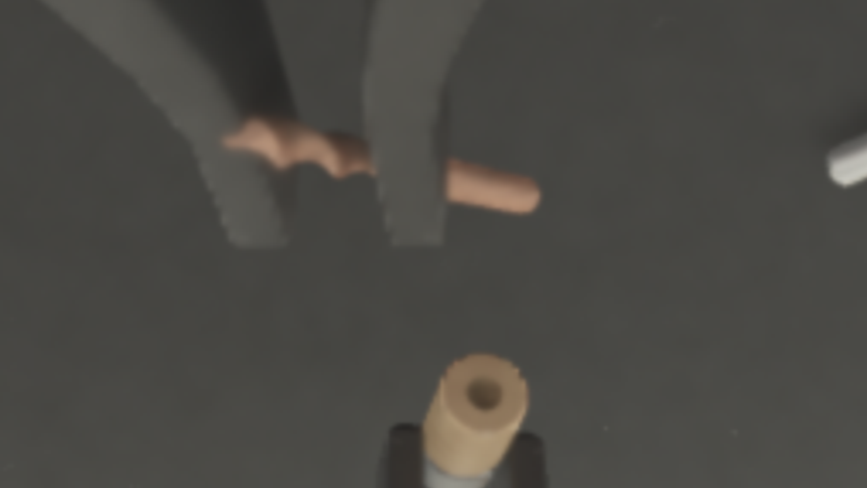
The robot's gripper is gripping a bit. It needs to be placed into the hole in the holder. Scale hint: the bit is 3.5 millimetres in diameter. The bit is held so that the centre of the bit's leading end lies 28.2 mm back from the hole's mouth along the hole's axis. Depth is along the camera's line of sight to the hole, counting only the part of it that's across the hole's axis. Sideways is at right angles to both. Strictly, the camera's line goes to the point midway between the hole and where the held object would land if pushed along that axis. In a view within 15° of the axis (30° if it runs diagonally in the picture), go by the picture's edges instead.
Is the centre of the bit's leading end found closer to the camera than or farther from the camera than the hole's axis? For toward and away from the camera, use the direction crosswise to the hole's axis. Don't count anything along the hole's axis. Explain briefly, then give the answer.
Leading end at (523, 195), hole at (484, 393)
Gap along the axis ≈ 28.2 mm
Pushed straight in, it lands at (476, 311)
Its miss has a component of 72.4 px farther from the camera
Scale that way ≈ 8.05 px/mm
Offset = 72.4 / 8.05 = 9.0 mm
Answer: Farther
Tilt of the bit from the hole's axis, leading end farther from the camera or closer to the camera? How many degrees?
Farther, 35 degrees
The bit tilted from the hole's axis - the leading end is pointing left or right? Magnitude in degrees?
Right, 20 degrees
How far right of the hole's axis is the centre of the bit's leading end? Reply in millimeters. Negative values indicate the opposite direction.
-4.5
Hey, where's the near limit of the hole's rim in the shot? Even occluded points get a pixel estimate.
(477, 409)
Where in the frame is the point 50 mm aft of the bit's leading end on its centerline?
(266, 139)
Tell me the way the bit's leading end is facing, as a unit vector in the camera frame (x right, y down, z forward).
[0.33, 0.02, 0.94]
